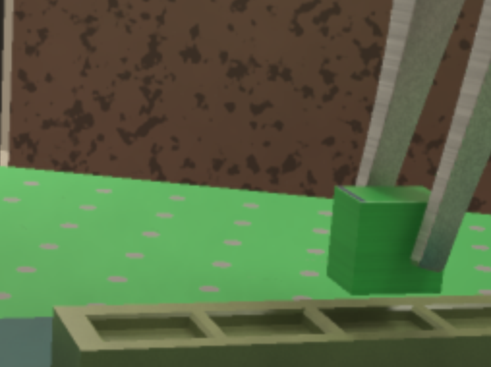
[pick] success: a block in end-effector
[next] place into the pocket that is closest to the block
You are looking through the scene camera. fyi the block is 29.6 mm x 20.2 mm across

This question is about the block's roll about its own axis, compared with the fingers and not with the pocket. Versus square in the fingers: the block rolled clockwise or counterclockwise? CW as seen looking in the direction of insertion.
Clockwise
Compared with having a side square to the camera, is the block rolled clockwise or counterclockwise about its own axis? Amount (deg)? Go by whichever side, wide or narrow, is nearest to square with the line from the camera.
Counterclockwise, 26°
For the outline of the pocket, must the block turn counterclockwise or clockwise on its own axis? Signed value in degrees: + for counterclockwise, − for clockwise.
0
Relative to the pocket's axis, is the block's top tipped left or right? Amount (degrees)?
0°
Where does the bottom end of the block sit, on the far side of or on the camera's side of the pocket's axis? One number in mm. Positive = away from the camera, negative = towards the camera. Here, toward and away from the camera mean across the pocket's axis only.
-0.1
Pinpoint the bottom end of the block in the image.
(383, 284)
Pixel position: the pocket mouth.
(380, 318)
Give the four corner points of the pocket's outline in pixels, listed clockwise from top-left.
(321, 309), (411, 306), (441, 328), (347, 331)
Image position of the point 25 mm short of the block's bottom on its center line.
(391, 205)
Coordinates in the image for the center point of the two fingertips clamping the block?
(390, 256)
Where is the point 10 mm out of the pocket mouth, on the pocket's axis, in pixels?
(383, 287)
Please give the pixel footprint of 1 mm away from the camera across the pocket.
1.0
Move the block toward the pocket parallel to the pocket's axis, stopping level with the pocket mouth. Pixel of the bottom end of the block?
(379, 318)
